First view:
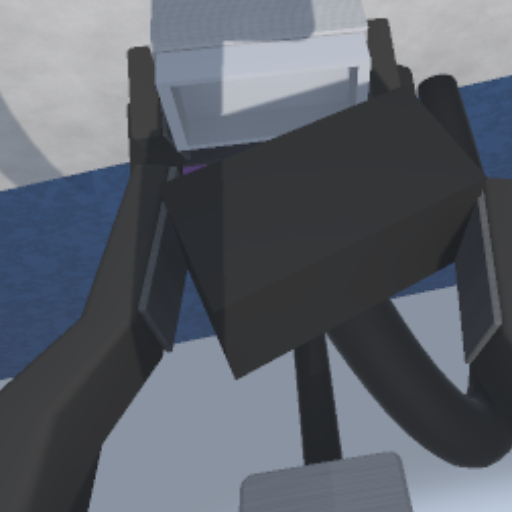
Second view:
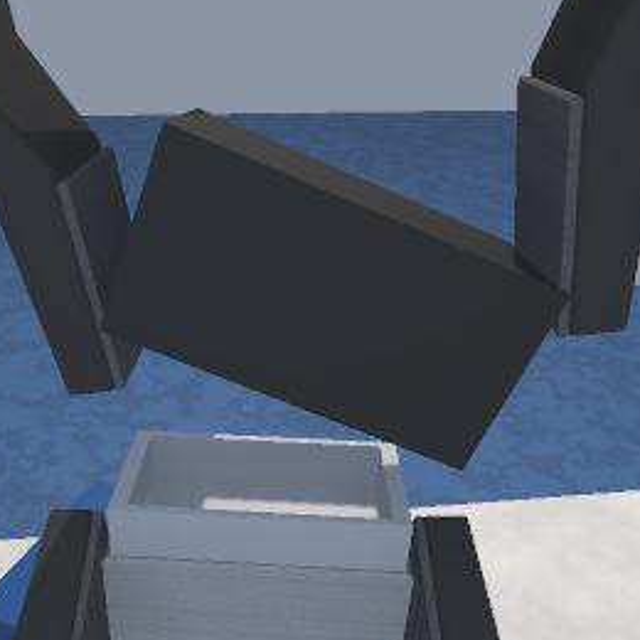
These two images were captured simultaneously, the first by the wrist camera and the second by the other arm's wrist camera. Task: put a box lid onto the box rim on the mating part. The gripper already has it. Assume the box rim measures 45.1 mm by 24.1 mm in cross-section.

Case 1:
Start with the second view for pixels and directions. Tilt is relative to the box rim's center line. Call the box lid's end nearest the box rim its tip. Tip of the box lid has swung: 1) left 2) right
1
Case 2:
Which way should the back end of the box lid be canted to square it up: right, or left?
It should be canted left.
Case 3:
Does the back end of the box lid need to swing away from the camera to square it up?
No
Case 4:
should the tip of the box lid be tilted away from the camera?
yes
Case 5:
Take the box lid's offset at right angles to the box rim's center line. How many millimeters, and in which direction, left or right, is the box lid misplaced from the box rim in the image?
3.2 mm, right
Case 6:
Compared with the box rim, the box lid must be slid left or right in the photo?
Left
